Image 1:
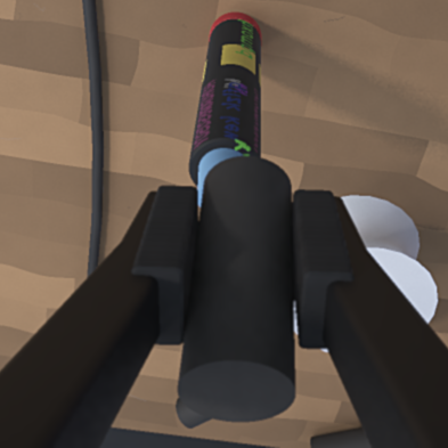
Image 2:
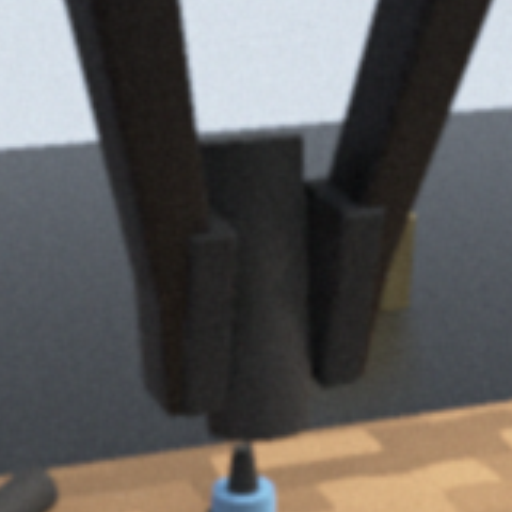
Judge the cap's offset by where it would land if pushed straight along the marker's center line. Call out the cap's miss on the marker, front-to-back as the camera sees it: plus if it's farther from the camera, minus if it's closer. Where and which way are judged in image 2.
-19 mm
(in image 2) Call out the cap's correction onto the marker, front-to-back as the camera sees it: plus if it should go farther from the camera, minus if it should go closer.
+19 mm
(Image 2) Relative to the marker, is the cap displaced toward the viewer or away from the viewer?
Toward the viewer
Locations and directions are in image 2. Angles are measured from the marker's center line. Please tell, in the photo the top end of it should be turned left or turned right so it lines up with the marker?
right
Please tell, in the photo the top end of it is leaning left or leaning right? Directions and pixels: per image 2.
left
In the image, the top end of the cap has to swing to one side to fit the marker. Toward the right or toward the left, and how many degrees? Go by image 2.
Toward the right, 3°
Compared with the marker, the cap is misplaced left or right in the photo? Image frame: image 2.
Right
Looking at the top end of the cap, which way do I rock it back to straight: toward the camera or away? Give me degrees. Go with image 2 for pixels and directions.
Toward the camera, 8°
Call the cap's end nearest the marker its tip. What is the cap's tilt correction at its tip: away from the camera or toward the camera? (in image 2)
The tip needs 8° away from the camera.
